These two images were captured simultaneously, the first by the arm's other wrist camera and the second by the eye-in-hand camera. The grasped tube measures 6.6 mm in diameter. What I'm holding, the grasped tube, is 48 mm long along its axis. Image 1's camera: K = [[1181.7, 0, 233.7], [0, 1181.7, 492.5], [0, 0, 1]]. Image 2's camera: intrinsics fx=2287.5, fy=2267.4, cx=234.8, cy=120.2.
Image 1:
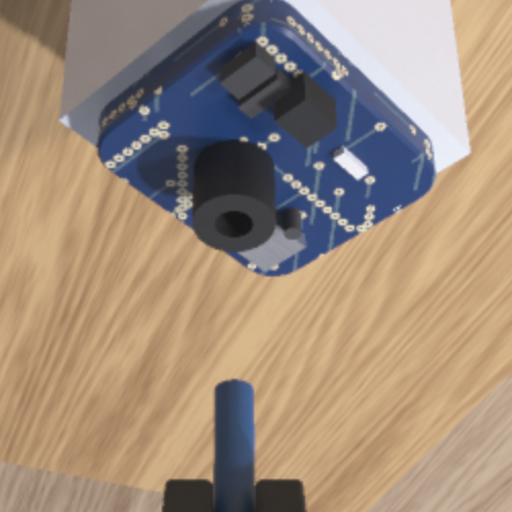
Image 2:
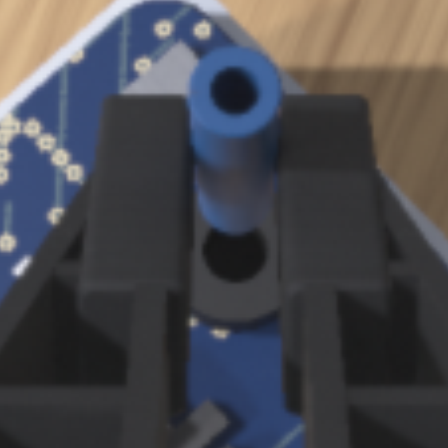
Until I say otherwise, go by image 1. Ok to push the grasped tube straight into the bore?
Yes. It's lined up and straight, so guide it straight in.
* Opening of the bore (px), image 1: (234, 224)
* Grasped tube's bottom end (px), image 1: (234, 390)
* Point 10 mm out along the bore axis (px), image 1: (234, 267)
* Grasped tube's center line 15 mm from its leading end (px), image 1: (234, 469)
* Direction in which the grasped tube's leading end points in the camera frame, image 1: [0.00, -0.87, 0.49]
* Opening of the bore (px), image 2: (235, 250)
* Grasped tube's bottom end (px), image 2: (235, 197)
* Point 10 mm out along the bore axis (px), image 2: (235, 237)
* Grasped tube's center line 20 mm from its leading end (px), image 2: (235, 159)
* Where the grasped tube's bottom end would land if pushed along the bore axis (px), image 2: (235, 250)
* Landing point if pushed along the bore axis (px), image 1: (234, 224)
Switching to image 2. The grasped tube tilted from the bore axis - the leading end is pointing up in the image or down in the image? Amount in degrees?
0°
